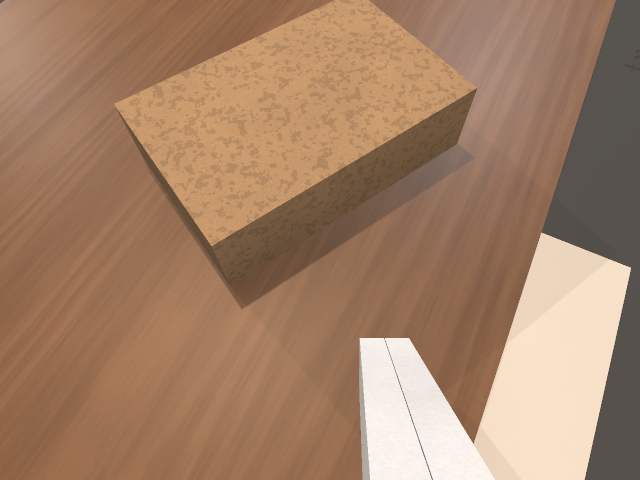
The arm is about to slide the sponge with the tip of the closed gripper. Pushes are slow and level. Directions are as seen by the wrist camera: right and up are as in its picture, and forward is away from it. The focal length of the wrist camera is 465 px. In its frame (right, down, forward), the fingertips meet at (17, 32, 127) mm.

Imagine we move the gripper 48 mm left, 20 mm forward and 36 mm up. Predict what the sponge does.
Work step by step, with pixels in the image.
The push goes from (382, 357) to (221, 228).
In the image, it goes mostly left.
The center of mass is at (298, 125). Projected to the push's height, it's at (299, 140).
The push's line passes below the center of mass.
Pushing left, below the center of mass, turns it clockwise.
Answer: It slides, and turns clockwise by about 20° (seen from above).

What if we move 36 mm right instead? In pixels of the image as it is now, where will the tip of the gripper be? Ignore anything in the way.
(515, 357)

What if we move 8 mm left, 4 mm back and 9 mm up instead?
(355, 327)
